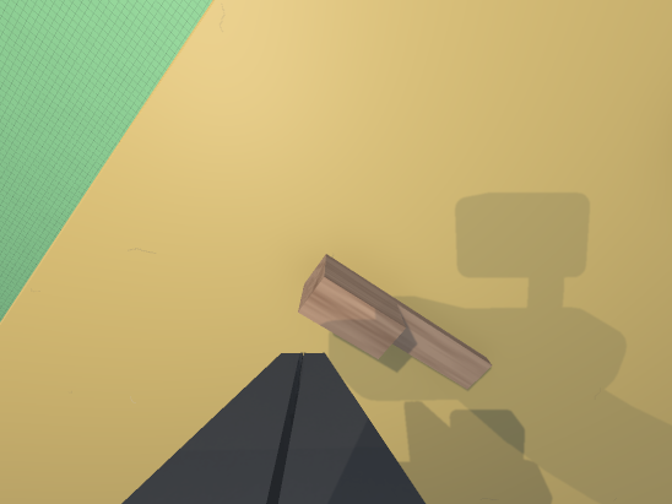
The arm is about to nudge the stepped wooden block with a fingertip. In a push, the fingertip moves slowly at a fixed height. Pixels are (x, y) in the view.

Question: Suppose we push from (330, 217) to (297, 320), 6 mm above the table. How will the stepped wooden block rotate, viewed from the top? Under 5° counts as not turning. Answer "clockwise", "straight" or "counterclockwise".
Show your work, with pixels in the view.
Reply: In the view, it goes mostly down.
The center of mass is at (375, 316). Projected to the push's height, it's at (373, 309).
The push's line passes left of the center of mass.
Pushing down, left of the center of mass, turns it counterclockwise.
Answer: counterclockwise
